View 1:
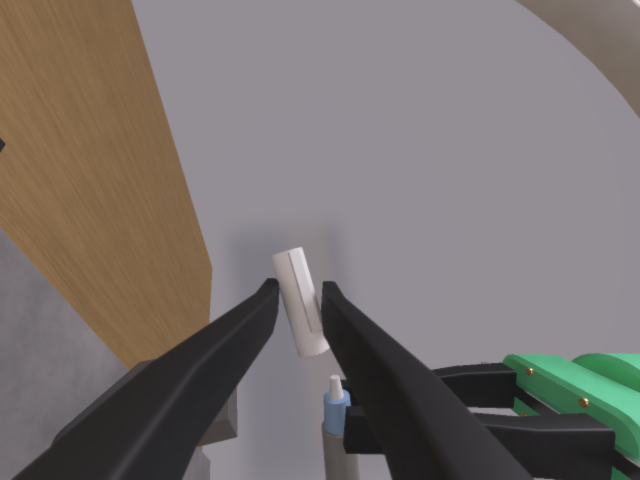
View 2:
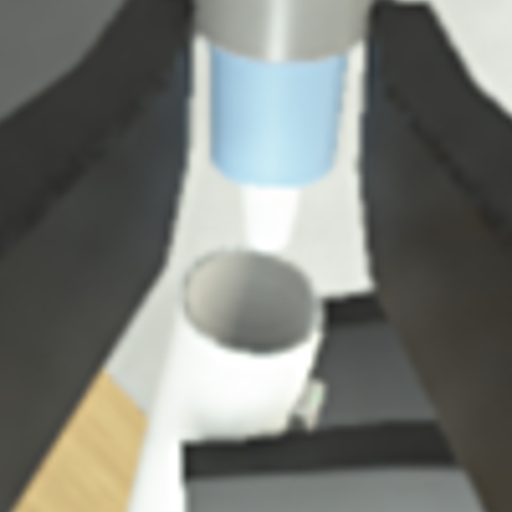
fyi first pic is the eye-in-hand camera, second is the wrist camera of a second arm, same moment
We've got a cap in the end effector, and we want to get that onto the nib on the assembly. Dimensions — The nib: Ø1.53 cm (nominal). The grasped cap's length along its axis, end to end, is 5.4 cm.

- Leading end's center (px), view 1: [314, 350]
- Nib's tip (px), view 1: [334, 376]
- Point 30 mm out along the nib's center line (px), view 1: [330, 321]
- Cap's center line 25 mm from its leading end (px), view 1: [301, 304]
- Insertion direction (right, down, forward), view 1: [0.08, 1.00, 0.04]
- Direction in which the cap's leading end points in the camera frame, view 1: [0.29, 0.96, -0.08]
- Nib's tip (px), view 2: [267, 237]
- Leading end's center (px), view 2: [252, 300]
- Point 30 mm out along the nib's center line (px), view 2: [253, 460]
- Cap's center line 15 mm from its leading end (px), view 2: [229, 385]
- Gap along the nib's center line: 14.9 mm
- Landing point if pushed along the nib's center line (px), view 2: [258, 191]
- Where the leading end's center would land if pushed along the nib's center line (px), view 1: [317, 378]
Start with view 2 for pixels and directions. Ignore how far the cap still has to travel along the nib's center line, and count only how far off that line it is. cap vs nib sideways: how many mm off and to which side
1.3 mm, left
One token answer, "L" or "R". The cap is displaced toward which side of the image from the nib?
L
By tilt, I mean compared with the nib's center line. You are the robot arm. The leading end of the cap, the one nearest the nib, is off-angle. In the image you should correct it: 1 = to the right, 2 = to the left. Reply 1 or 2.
2
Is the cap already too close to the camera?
No
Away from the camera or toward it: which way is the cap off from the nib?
away
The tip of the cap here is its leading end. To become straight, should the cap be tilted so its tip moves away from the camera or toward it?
It should be tilted so its tip moves away from the camera.
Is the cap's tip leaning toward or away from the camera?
It's leaning toward the camera.
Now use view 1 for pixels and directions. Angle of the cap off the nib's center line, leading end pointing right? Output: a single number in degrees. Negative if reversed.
+11.8
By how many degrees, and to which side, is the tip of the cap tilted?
11.8° to the right
